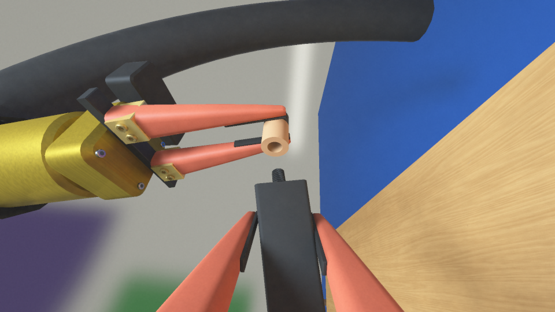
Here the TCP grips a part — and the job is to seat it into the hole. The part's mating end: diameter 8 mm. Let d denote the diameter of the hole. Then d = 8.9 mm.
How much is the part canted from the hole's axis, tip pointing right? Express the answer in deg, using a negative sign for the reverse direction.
-7.7
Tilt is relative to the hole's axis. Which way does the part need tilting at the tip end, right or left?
Right
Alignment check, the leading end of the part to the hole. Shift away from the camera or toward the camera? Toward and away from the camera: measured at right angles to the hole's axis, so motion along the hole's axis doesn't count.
Toward
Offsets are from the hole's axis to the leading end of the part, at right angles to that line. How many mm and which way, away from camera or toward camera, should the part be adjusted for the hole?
15.2 mm toward the camera.
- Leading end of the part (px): (277, 171)
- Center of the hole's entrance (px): (274, 147)
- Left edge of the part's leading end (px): (271, 172)
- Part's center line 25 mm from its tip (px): (282, 208)
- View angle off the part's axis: 52.5°
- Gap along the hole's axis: 6.5 mm
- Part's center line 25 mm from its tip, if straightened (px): (276, 208)
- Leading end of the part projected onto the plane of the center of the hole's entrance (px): (278, 163)
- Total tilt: 7.7°
